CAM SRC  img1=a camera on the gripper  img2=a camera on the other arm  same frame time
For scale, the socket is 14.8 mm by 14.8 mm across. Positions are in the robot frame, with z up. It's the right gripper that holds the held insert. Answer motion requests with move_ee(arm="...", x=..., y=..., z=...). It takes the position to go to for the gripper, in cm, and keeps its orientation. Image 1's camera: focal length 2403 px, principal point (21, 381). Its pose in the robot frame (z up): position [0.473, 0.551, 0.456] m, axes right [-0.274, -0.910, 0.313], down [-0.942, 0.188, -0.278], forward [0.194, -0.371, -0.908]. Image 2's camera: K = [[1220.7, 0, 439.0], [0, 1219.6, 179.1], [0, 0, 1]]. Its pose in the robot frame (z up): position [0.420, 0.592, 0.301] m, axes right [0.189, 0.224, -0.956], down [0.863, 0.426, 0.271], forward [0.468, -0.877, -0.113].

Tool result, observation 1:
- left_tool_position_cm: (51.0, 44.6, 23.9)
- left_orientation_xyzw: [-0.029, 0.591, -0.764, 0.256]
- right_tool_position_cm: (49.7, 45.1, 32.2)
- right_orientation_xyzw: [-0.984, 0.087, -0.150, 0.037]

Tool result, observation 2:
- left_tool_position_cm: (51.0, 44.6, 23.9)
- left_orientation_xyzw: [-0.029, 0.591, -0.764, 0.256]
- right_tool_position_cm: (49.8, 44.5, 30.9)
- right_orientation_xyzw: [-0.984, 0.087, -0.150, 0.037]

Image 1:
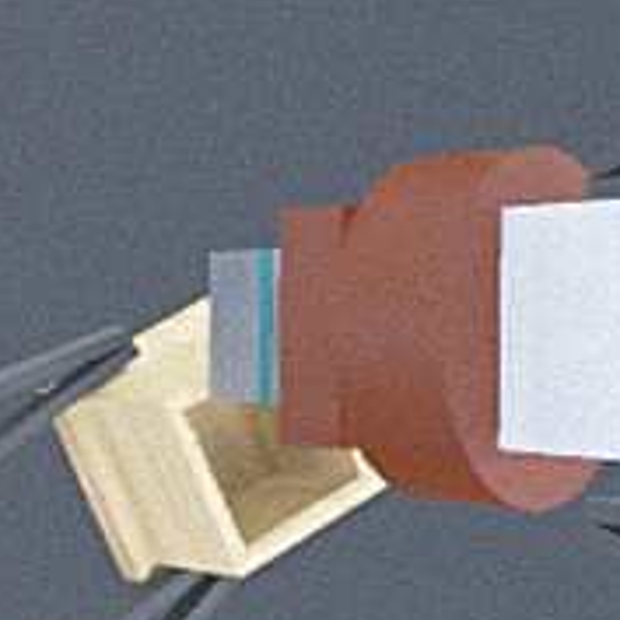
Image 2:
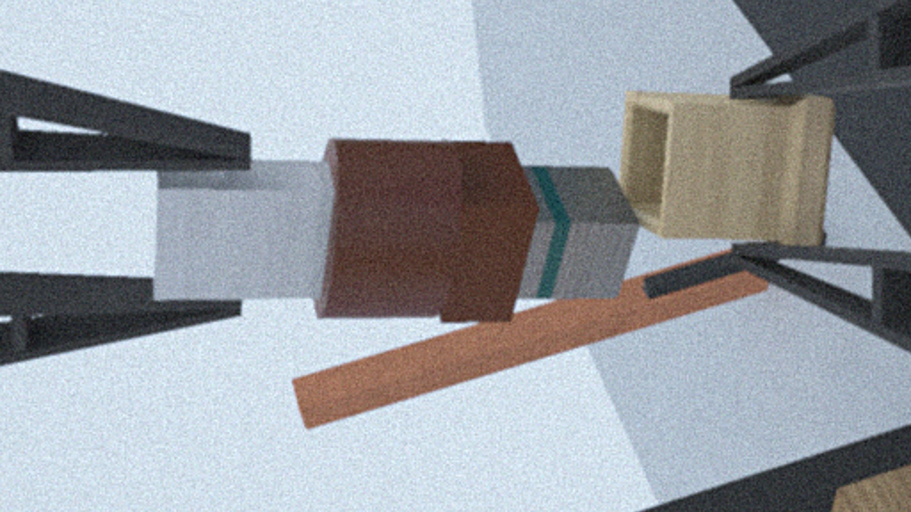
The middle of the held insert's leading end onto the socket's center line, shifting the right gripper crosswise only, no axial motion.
move_ee(arm="right", x=48.7, y=44.5, z=30.6)
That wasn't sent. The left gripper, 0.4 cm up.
move_ee(arm="left", x=51.0, y=44.6, z=24.3)
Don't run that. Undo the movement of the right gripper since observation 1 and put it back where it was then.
move_ee(arm="right", x=49.7, y=45.1, z=32.2)
